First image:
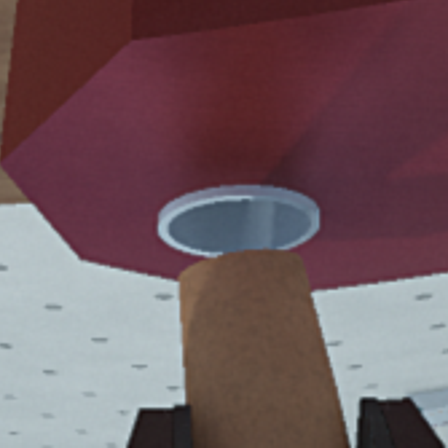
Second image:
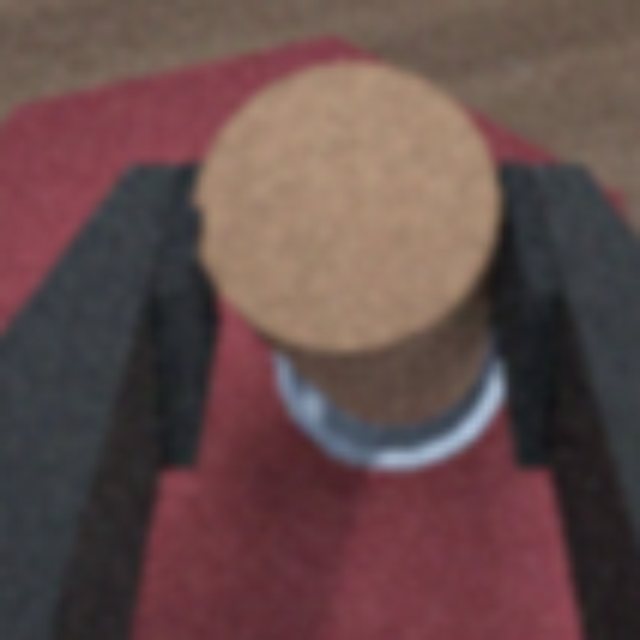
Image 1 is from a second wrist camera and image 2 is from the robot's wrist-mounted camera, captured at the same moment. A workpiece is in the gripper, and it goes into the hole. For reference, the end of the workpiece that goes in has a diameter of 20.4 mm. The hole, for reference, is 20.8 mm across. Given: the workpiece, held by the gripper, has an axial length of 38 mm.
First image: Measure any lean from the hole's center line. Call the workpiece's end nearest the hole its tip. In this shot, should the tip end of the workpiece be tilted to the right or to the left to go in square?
It should be tilted to the right.

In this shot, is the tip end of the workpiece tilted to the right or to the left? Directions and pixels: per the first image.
It's tilted to the left.

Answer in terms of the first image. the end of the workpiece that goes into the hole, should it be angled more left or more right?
right
